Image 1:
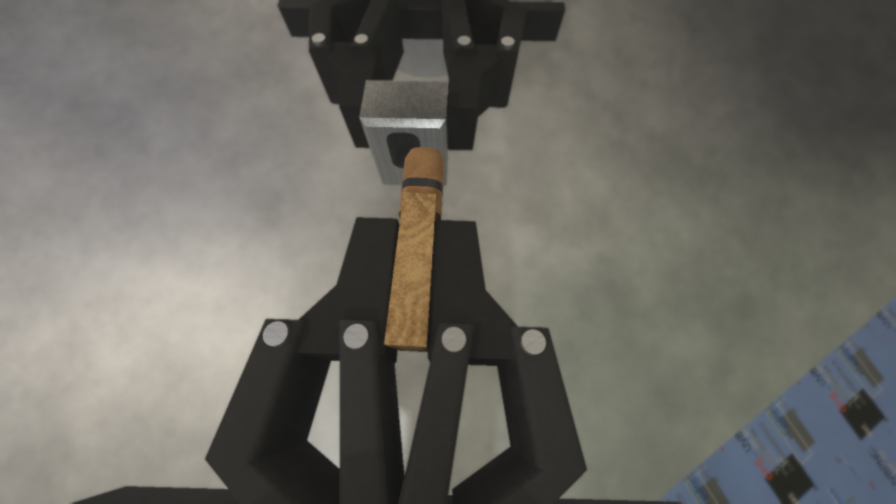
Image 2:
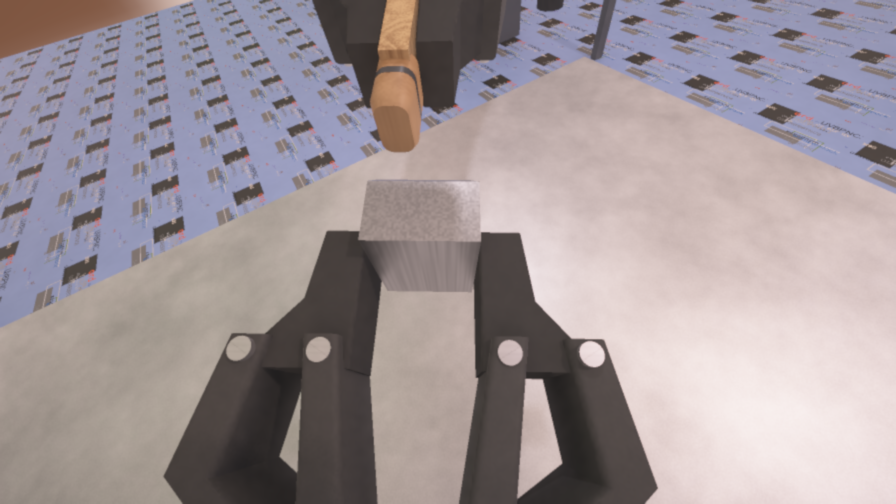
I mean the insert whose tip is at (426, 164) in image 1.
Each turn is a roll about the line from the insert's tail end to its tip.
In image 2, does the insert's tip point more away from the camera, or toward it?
toward
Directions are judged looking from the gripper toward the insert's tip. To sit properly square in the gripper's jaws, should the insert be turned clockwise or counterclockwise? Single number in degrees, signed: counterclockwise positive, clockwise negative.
1
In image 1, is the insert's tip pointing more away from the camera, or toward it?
away
